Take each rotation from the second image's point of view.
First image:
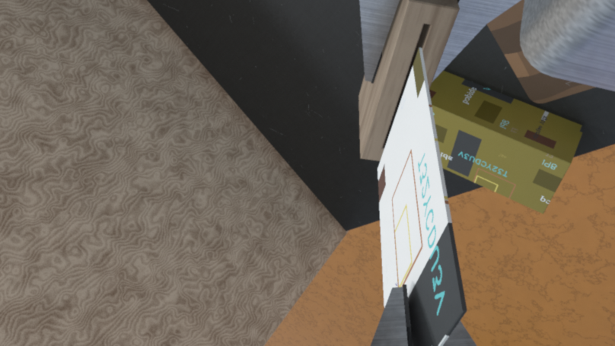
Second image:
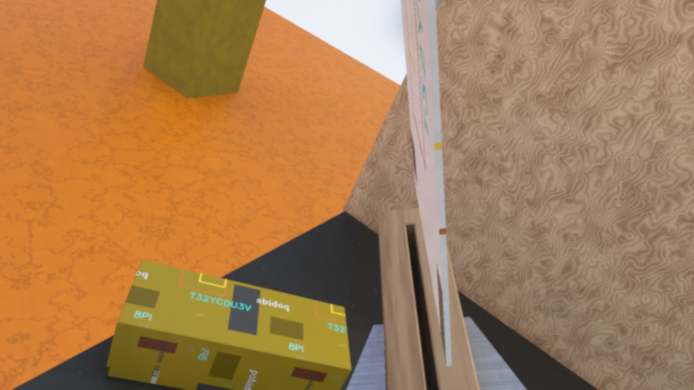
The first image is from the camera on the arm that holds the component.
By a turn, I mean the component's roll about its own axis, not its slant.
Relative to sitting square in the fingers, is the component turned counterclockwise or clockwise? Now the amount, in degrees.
Clockwise, 18 deg
